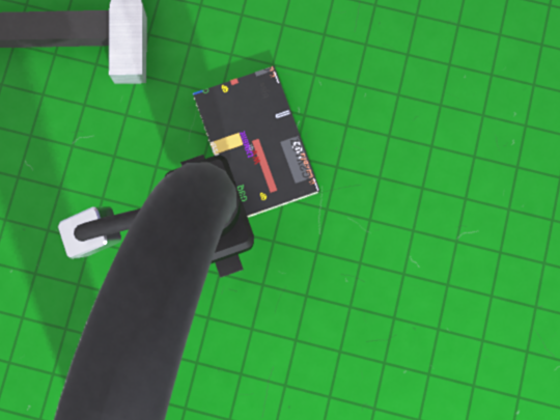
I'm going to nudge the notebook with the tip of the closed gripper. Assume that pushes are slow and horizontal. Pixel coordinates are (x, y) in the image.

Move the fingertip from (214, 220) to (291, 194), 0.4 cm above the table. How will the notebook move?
It slides, and turns counterclockwise by about 35° (seen from above).
